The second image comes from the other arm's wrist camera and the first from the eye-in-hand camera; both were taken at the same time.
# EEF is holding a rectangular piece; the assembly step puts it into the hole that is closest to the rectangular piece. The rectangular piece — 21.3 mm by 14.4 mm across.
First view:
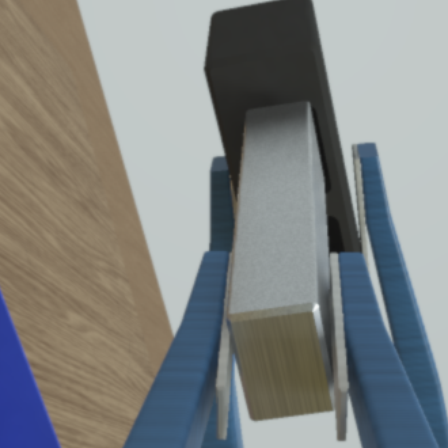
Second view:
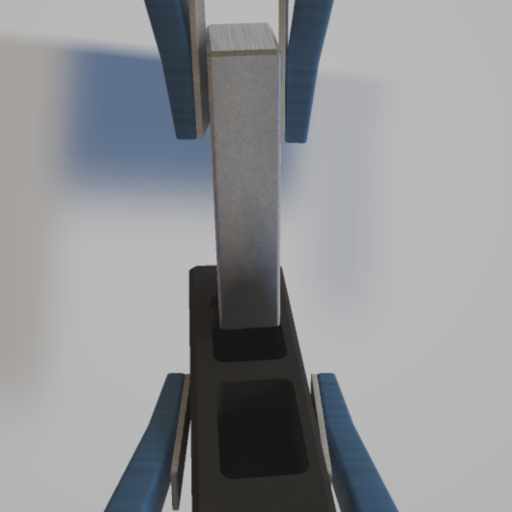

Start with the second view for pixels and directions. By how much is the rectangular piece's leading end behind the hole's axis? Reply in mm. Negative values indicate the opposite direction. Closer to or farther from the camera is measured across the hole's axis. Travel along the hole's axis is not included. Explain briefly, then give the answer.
The second view: leading end at [247, 301], hole at [246, 325]
The first view: leading end at [285, 145], hole at [287, 156]
Let g be the gap along the axis, d the offset away from the second view's camera, and s the offset to the right in the second view
s ≈ 0.0 mm
In the second view it looks 5.7 mm out along the axis: 0.75 g + 0.67 d = 5.7
In the first view it looks -2.4 mm out along the axis: 0.51 g - 0.86 d - 0.04 s = -2.4
Solving: g = 3.3 mm, d = 4.8 mm
=> +4.8

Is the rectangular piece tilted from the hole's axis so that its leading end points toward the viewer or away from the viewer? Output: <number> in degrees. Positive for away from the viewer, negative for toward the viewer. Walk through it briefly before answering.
If it were straight, the rectangular piece would be seen about 50° from end-on
It's seen about 51° from end-on
Its tail end leans 51 - 50 = 1° away from the viewer, so its leading end points toward the viewer
=> -1

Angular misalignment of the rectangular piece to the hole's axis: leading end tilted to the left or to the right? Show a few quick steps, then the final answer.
Leading end at [247, 301]
50 mm back along its center line: [242, 119]
If it were straight, that would be at [250, 120]
The difference has a component of 7.2 px to the left
At about 4.61 px/mm, that's 7.2 / 4.61 = 1.6 mm
Its tail end leans asin(1.6 / 50) = 2° that way, so its leading end points to the right
=> Right

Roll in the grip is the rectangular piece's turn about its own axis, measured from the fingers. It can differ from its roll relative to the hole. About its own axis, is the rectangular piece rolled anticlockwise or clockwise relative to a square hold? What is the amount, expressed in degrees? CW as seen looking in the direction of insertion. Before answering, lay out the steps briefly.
Across its leading end, its midline runs from [222, 303] to [272, 300]
Square in the fingers, that would run from [222, 300] to [272, 303]
So it's rolled about 11° anticlockwise
=> Anticlockwise, 11 degrees

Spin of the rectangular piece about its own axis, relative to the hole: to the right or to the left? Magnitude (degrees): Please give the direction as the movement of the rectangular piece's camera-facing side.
Left, 1 degree
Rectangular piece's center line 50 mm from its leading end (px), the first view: [283, 289]
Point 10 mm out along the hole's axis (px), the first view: [288, 179]
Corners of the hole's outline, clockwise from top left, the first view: [239, 117], [314, 103], [333, 193], [260, 206]
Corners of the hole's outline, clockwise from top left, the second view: [210, 295], [275, 292], [288, 358], [213, 363]
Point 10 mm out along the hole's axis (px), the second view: [247, 293]
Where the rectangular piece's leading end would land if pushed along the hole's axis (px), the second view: [246, 312]
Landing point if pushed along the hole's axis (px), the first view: [285, 137]

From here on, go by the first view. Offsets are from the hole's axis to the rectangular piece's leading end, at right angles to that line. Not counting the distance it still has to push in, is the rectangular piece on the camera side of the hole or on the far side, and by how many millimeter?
On the camera side, 4.8 mm.
